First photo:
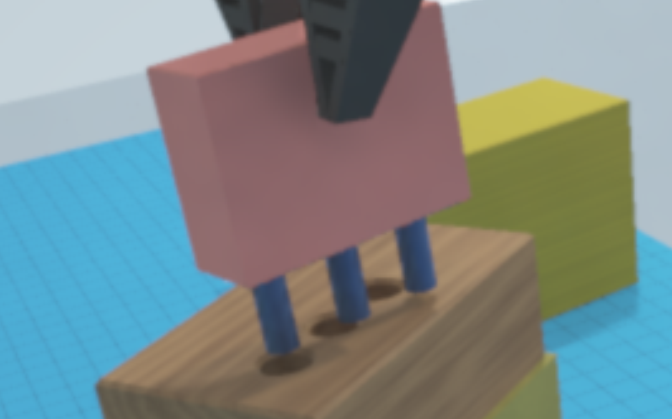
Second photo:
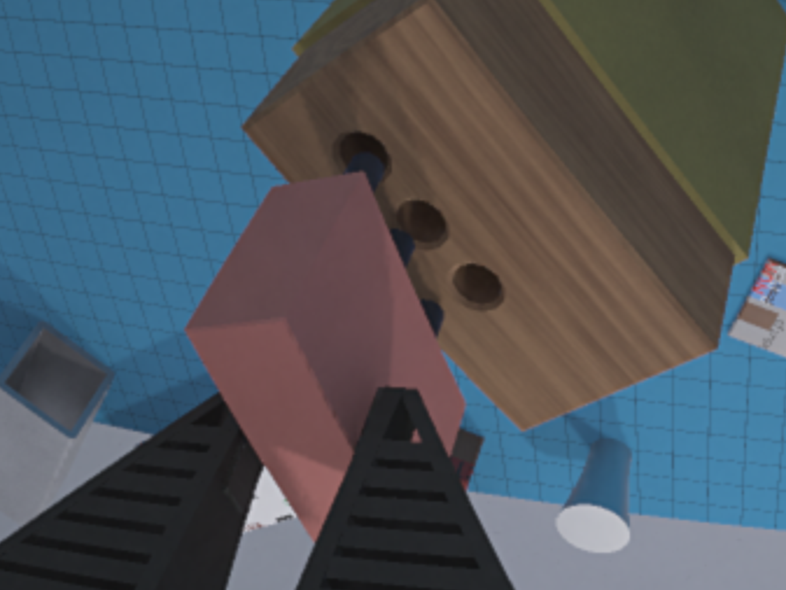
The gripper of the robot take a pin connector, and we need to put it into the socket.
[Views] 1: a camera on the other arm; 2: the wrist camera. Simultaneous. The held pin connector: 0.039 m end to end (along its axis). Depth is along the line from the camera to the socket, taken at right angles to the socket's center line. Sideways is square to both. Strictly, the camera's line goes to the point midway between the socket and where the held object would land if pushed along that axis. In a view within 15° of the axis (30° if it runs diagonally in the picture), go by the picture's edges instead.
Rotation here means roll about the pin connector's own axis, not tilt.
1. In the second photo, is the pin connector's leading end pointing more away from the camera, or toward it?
Away
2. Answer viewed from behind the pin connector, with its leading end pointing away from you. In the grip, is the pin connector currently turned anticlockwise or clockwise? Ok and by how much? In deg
Anticlockwise, 7 deg
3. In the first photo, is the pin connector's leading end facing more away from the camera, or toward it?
Away
